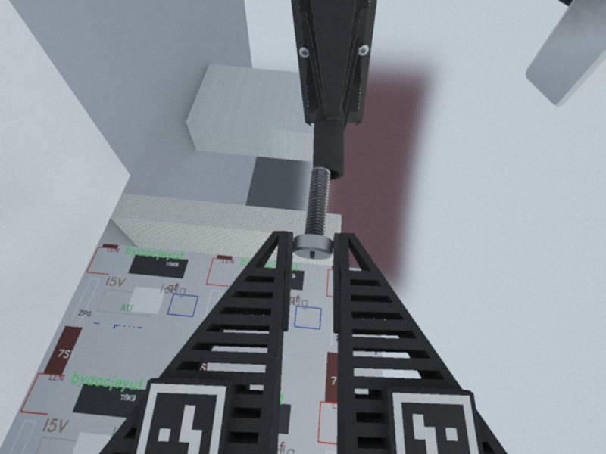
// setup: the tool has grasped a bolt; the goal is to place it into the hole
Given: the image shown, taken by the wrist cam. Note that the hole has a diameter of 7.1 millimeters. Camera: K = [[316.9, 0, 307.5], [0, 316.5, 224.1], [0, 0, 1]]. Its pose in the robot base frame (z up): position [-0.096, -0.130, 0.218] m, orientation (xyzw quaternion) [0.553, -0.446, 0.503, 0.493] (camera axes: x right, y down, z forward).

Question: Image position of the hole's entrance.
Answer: (328, 174)
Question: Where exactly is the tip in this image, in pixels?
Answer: (320, 171)
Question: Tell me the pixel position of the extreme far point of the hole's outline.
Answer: (328, 179)
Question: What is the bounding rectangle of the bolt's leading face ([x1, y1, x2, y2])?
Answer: [311, 166, 330, 176]
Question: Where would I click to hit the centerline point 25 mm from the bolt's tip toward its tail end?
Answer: (312, 248)
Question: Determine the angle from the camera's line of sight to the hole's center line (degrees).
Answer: 65.8°
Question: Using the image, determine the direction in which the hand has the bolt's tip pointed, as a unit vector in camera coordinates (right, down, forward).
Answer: [0.10, -0.93, 0.35]
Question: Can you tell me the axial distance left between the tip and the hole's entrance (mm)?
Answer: 0 mm
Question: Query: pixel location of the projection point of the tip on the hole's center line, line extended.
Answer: (328, 176)
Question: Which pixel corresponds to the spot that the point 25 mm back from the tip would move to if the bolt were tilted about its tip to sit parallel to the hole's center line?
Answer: (319, 250)
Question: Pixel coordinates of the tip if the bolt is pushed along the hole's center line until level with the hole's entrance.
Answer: (320, 170)
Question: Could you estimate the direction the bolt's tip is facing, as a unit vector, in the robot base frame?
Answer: [0.97, -0.23, 0.01]
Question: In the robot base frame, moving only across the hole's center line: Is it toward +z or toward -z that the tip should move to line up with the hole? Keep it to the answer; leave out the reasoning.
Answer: +z
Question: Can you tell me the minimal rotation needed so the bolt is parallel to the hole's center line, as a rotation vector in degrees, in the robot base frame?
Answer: [1, 4, 5]
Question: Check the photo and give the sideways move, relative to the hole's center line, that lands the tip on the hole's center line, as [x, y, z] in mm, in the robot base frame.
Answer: [-0.3, -3.2, 2.6]
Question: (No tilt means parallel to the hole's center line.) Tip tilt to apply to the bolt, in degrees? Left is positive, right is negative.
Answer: +4.2°
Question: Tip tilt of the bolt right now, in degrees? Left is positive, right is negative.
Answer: -4.2°
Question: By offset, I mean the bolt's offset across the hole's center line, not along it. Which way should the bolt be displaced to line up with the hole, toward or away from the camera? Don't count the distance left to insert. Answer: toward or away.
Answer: away
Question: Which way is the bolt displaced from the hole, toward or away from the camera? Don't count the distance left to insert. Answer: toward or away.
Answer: toward
